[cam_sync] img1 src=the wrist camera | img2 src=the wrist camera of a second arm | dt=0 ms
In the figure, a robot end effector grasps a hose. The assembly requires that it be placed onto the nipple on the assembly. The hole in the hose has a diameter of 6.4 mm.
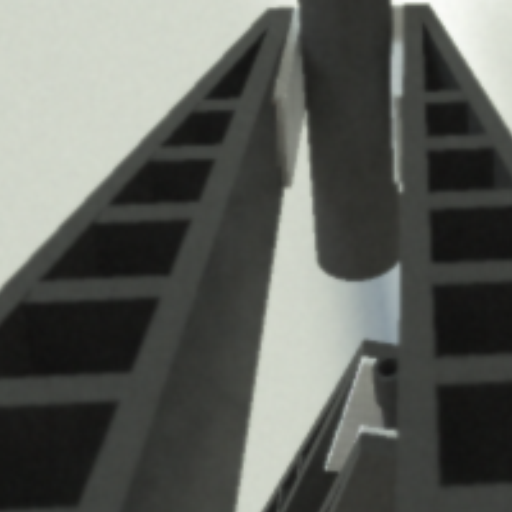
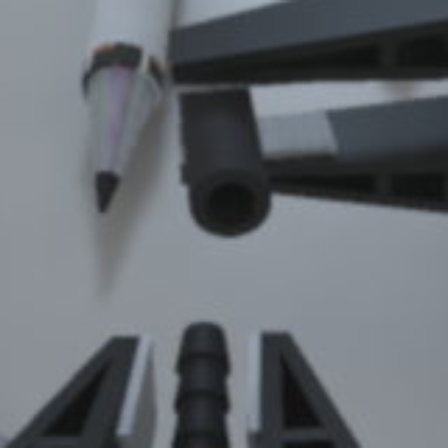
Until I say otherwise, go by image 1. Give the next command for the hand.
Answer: Swing the hose's tail end 11° left and 3° towards the camera, pivoting on its leading end. Shift the hose 3 mm away from the camera. Then guide it straight on.
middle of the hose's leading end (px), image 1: [359, 256]
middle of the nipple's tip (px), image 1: [389, 366]
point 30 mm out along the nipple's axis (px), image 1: [336, 185]
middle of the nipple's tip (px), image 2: [204, 335]
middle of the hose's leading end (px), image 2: [230, 205]
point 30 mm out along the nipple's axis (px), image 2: [209, 152]
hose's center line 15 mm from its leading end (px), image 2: [221, 142]
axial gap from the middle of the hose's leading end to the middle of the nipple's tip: 21 mm
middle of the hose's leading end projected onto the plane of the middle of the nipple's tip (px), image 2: [229, 339]
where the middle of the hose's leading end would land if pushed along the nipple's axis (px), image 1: [396, 382]
